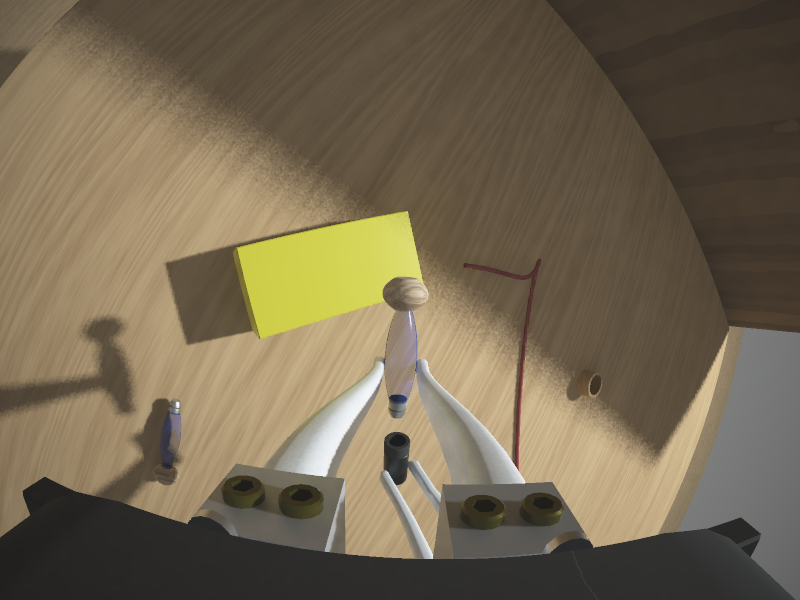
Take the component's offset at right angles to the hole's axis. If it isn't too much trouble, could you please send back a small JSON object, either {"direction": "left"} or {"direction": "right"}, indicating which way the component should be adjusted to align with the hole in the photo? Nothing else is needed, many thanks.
{"direction": "right"}

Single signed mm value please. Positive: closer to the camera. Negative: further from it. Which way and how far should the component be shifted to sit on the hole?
1.1

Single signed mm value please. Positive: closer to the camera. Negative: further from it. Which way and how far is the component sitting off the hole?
-1.1

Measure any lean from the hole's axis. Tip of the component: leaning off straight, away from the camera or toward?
Toward
